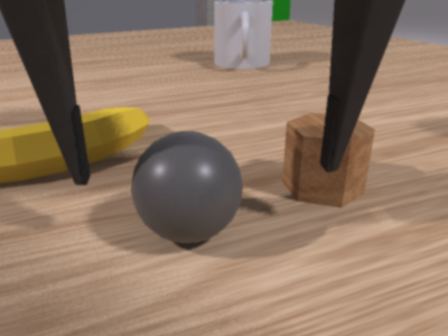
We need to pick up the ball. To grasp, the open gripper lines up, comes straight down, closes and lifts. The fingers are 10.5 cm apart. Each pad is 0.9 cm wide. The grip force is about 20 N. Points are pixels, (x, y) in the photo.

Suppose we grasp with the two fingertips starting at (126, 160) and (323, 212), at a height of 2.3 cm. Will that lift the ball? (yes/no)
yes
